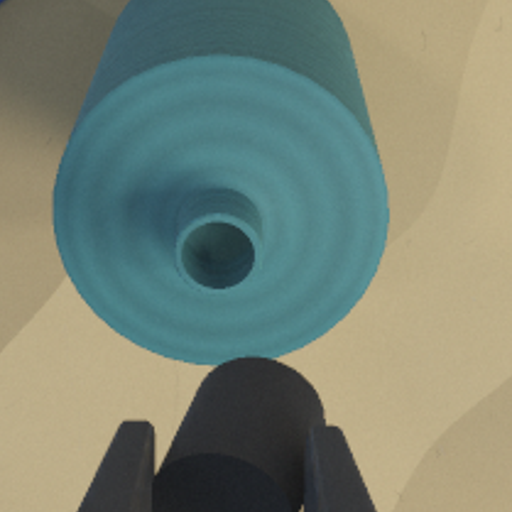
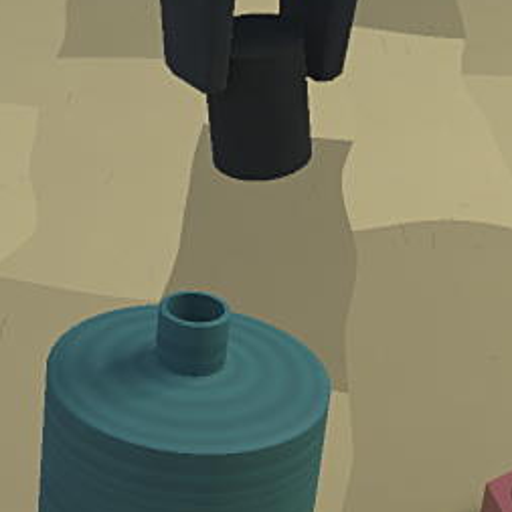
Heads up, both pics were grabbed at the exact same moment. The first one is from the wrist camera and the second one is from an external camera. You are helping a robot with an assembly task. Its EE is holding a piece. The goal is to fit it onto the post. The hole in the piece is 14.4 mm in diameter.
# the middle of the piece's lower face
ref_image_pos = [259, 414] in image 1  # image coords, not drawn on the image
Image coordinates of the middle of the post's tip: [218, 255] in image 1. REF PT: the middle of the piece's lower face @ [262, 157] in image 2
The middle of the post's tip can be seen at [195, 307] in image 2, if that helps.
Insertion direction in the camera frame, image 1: [0.00, -0.46, 0.89]
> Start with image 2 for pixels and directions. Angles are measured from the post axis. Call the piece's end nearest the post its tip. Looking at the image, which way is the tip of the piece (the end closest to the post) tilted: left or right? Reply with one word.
right
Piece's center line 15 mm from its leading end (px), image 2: [255, 83]
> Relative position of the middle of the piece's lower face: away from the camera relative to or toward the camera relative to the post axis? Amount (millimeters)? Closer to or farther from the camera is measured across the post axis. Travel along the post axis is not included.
3.4 mm toward
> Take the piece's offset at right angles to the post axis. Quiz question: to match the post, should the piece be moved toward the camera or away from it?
Away from it
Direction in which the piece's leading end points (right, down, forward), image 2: [0.13, 0.84, 0.53]
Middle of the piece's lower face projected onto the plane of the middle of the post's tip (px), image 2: [243, 321]
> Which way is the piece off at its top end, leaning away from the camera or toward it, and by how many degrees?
Toward the camera, 5°
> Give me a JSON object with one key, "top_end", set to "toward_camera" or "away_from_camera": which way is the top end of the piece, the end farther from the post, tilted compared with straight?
{"top_end": "toward_camera"}
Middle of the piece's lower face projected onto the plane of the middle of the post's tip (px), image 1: [258, 300]
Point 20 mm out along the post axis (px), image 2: [204, 215]
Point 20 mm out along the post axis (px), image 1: [214, 314]
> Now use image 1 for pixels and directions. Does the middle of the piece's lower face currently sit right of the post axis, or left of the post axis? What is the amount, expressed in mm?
6.6 mm right
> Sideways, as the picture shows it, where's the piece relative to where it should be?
Too far right
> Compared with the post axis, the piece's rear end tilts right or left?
Left
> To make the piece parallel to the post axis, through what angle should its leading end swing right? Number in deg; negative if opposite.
-11
